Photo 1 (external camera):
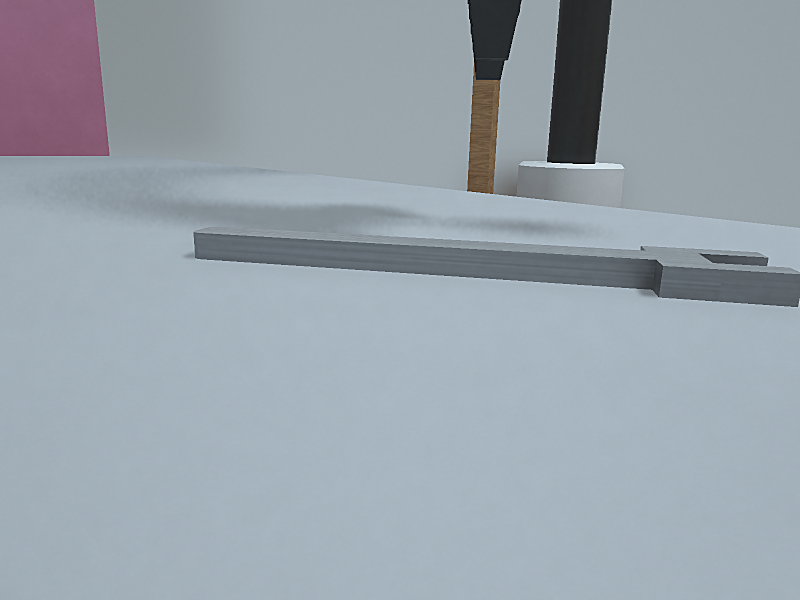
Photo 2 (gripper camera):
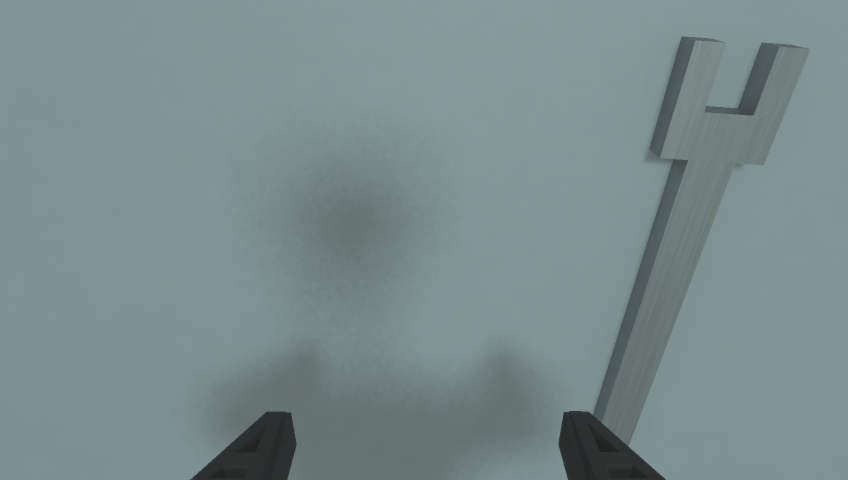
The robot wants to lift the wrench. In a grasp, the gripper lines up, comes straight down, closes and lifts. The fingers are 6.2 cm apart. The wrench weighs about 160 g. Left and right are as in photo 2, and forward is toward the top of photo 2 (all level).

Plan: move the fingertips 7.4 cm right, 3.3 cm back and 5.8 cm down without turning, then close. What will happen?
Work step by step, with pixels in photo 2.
Open fingertips: (545, 364) and (717, 364)
Their height above the table: 0.5 cm
Way in: clear.
The fingers overlap it by 0.3 cm from their tips.
Width at the pads: 1.4 cm
Once gripped, the pads press on it head-on.
Weight: about 160 g
Center of mass: (662, 280), 3.6 cm horizontally from the middle of where it's gripped
The pads can hold that.
Answer: It's held firmly, and lifts cleanly.

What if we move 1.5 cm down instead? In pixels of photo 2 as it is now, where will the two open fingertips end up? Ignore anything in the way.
(307, 381) and (547, 381)

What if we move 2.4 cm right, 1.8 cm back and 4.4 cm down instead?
(403, 359) and (595, 358)

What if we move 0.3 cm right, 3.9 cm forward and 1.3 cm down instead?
(299, 255) and (582, 254)
